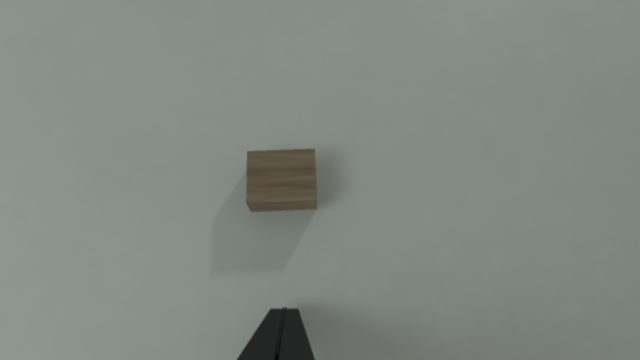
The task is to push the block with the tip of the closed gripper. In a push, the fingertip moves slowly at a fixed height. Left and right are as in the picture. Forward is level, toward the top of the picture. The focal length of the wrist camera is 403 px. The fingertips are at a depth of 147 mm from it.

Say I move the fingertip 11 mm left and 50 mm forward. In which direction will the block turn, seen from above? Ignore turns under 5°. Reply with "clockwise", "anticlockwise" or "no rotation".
clockwise
